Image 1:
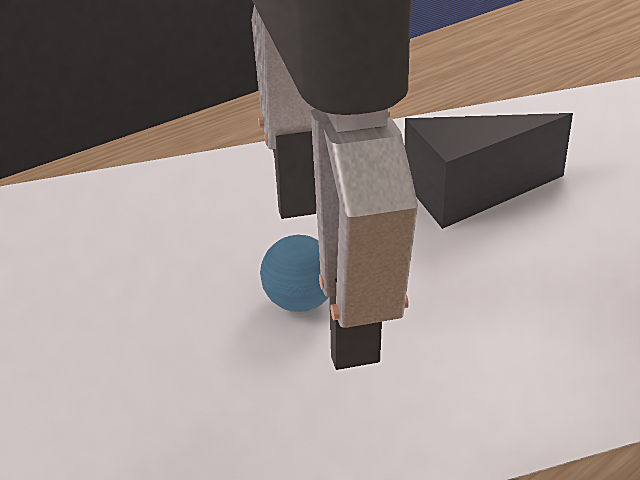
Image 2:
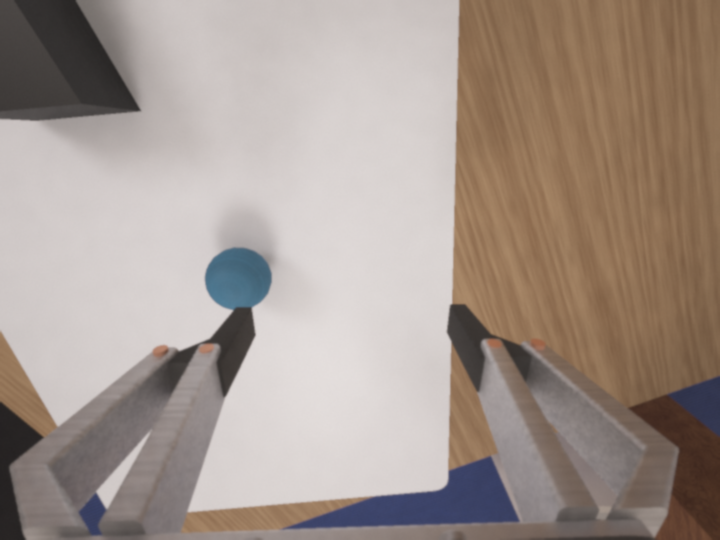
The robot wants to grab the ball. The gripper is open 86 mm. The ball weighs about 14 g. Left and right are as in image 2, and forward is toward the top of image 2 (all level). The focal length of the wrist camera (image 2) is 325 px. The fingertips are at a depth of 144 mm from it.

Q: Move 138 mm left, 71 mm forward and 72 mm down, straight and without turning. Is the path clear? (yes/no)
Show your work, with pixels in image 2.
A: Path of the gripper's tip: (351, 320) to (100, 146)
Height above the table: 60 mm to -12 mm
After 144 mm, a finger hits the table at (212, 153).
Answer: no

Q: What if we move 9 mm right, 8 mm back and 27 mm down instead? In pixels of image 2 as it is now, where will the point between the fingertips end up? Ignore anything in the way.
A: (368, 305)

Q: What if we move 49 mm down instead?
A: (351, 276)

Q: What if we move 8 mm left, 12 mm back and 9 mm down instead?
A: (334, 332)

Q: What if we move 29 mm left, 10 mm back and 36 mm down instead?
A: (298, 302)
